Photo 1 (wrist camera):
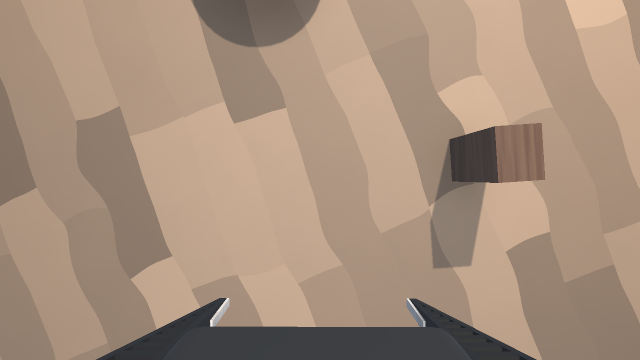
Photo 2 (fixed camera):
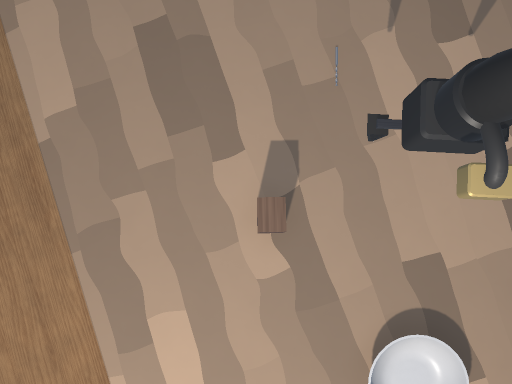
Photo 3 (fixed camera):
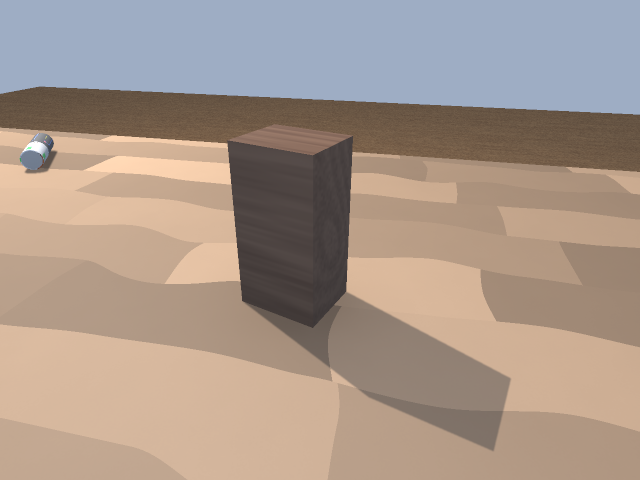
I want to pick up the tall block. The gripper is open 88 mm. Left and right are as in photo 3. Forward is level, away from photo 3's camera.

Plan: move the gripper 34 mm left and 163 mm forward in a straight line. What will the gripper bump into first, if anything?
Nothing
